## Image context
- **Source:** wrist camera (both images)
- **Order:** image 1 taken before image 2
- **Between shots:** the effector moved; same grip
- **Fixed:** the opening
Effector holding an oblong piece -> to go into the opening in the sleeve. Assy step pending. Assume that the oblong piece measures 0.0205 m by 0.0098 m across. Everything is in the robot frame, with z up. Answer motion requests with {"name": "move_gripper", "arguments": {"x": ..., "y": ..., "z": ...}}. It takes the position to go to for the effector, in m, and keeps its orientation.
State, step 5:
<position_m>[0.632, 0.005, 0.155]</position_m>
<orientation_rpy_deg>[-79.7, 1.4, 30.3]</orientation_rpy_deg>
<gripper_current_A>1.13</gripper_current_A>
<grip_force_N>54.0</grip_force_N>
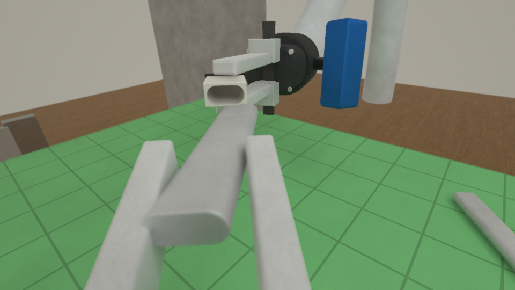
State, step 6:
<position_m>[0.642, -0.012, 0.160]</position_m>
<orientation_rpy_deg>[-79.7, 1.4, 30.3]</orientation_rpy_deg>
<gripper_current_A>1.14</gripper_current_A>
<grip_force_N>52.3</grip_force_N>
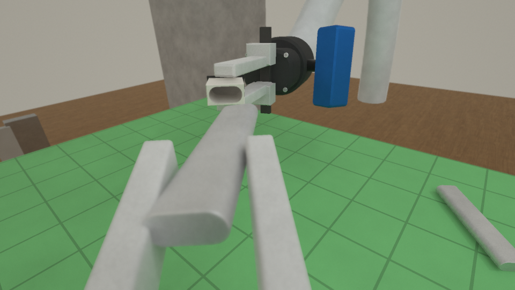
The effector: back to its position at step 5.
{"name": "move_gripper", "arguments": {"x": 0.632, "y": 0.005, "z": 0.155}}
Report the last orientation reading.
[-79.7, 1.4, 30.3]
